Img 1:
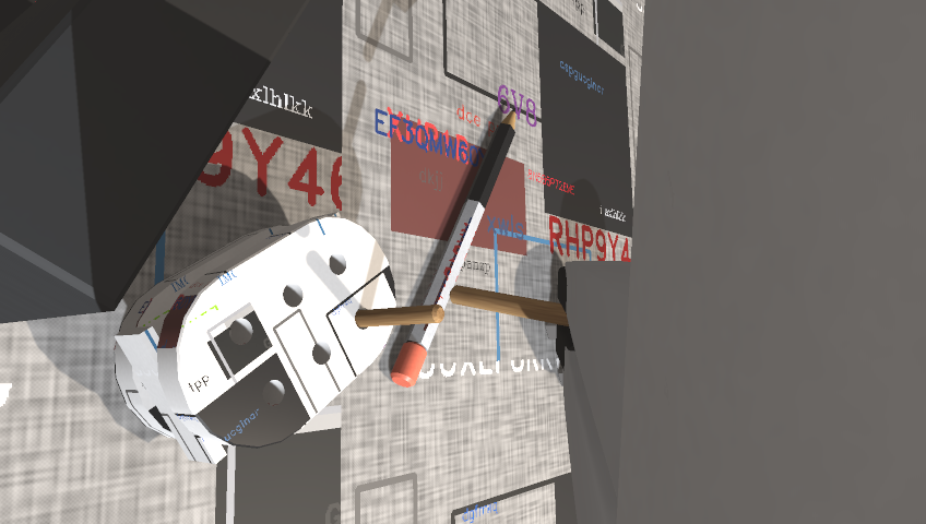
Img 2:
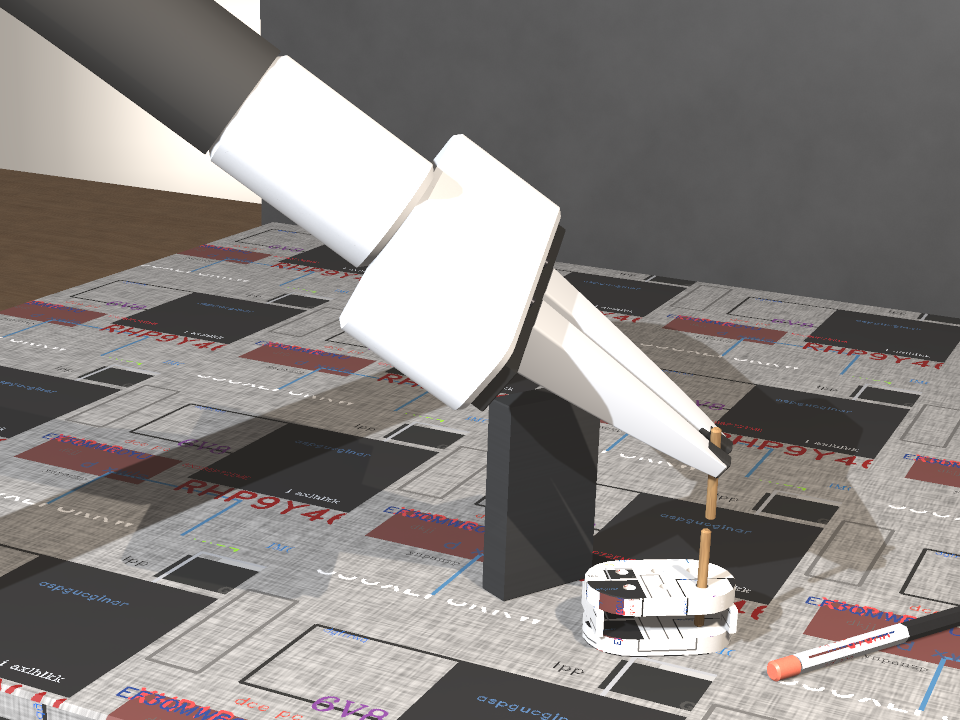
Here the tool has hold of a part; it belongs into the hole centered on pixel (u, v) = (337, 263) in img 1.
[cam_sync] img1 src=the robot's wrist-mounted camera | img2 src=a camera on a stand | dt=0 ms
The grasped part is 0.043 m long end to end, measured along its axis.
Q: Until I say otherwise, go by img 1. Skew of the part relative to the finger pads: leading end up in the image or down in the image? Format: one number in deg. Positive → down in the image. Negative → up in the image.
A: 0

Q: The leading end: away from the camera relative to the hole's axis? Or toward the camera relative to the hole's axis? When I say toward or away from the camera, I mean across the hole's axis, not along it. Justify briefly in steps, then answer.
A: Img 1: leading end at (453, 293), hole at (337, 263)
Img 2: leading end at (710, 518), hole at (692, 570)
Let g be the gap along the axis, d the offset away from img 1's camera, and s the offset downward in img 1
s ≈ 9.8 mm
In img 1 it looks 23.6 mm out along the axis: 0.66 g + 0.75 d - 0.03 s = 23.6
In img 2 it looks 21.7 mm out along the axis: 0.92 g - 0.05 d - 0.4 s = 21.7
Solving: g = 28.2 mm, d = 7.0 mm
Answer: Away

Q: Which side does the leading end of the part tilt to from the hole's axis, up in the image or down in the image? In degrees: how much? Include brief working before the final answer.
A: Leading end at (453, 293)
20 mm back along its center line: (532, 308)
If it were straight, that would be at (530, 287)
The difference has a component of 21.8 px down in the image
At about 4.98 px/mm, that's 21.8 / 4.98 = 4.4 mm
Its back end leans asin(4.4 / 20) = 13° that way, so its leading end points up in the image
Answer: Up, 13°
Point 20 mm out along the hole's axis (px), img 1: (399, 254)
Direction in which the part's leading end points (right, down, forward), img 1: [-0.80, -0.12, 0.58]
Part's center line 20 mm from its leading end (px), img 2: (713, 477)
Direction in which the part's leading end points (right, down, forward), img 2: [0.01, 0.87, 0.49]
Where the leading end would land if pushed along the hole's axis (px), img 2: (705, 582)
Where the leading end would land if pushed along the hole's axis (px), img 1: (363, 301)

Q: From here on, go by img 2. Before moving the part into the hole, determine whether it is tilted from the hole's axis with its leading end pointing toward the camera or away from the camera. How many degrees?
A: Away, 13°
